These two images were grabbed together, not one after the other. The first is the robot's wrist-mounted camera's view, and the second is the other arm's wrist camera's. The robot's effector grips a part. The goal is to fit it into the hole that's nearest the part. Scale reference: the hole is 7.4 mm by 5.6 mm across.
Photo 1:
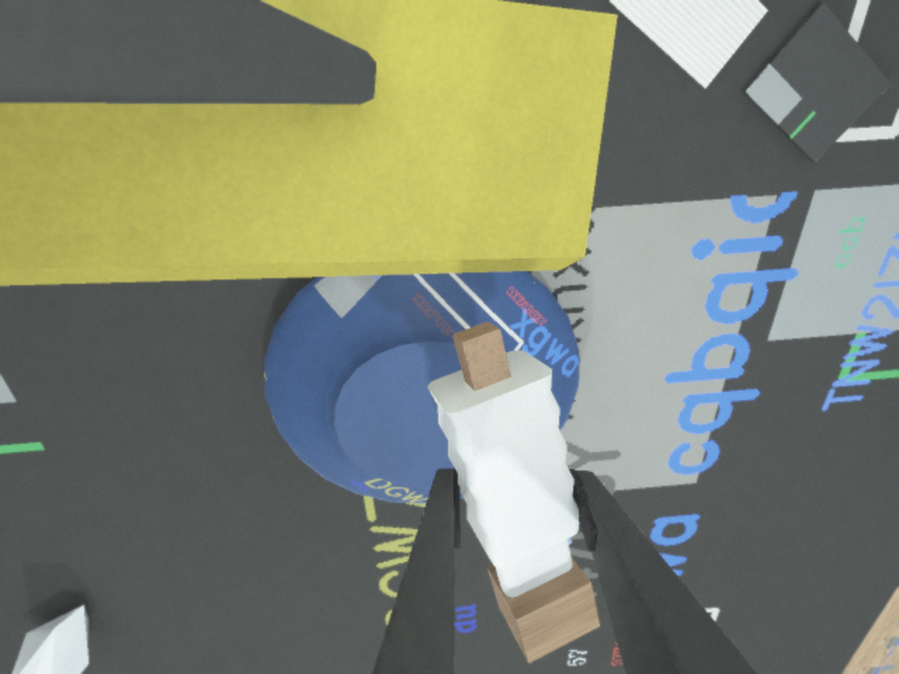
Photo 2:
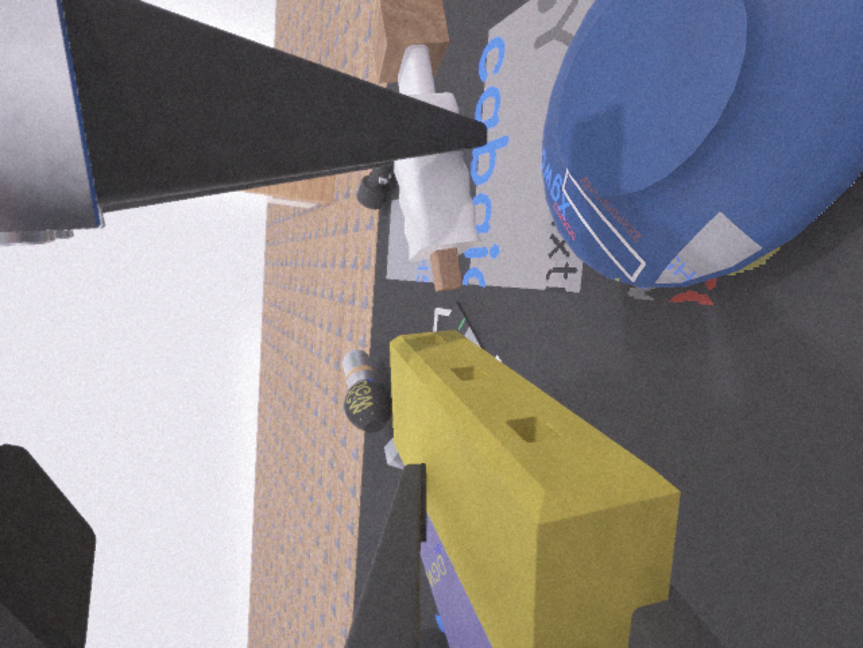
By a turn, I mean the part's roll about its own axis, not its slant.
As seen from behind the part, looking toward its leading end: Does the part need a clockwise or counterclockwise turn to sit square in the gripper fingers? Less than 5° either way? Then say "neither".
counterclockwise

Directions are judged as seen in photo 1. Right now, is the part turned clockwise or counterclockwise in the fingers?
counterclockwise

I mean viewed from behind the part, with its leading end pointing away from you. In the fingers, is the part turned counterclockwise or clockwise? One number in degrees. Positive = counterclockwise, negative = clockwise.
-19
